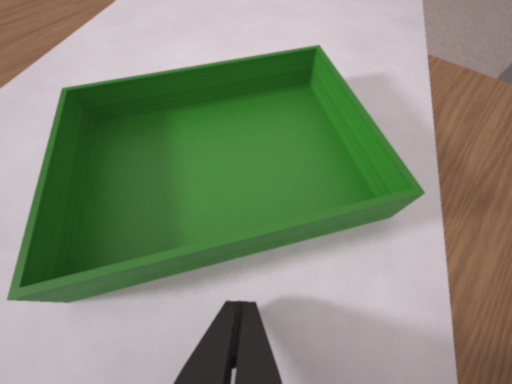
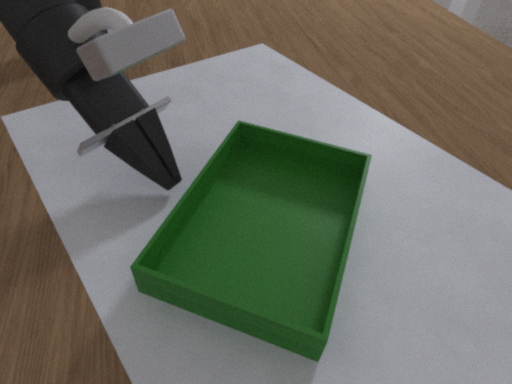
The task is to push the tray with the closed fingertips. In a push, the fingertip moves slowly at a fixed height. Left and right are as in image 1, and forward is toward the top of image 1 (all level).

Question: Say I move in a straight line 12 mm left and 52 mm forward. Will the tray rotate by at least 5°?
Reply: No

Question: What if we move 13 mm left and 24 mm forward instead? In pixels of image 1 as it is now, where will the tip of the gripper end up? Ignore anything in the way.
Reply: (219, 258)

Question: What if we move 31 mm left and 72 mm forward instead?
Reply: (198, 186)

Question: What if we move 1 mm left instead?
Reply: (240, 306)
